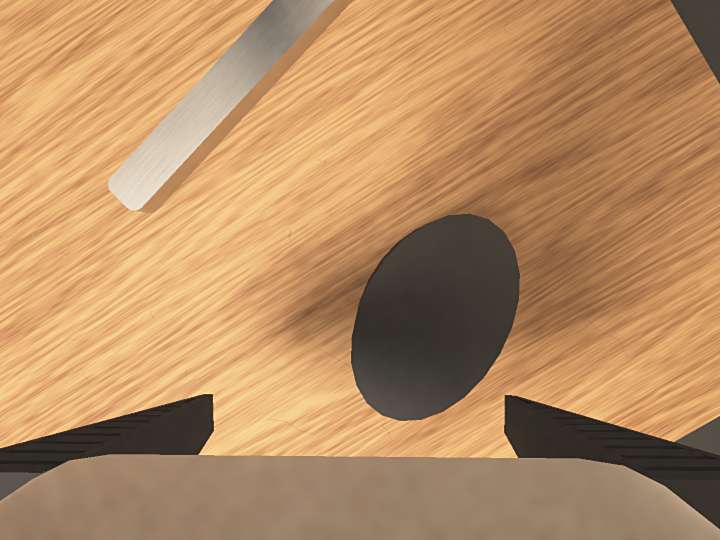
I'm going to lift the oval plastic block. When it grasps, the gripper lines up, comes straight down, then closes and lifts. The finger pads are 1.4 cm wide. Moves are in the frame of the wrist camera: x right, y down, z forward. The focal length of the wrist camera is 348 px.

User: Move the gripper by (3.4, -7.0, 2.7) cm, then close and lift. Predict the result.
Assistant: It slips out of the fingers as they lift.
